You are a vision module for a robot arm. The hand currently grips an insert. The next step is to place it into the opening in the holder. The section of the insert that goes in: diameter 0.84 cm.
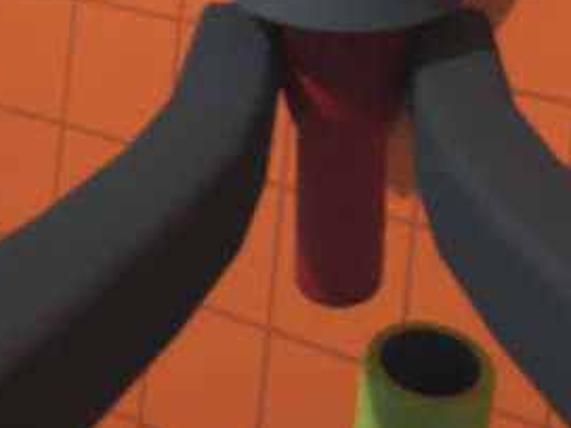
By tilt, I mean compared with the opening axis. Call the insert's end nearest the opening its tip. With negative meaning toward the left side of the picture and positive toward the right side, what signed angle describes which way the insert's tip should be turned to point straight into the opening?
-3.8°
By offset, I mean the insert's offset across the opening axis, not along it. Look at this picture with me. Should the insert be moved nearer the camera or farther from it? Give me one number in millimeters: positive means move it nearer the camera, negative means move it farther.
+4.5 mm
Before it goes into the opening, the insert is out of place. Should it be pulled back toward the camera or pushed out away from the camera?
Pulled back
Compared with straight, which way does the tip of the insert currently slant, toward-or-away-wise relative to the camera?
Away from the camera
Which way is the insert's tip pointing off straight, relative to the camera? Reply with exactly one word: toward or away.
away
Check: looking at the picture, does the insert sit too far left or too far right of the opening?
Too far left
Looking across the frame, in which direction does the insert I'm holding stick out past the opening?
To the left.
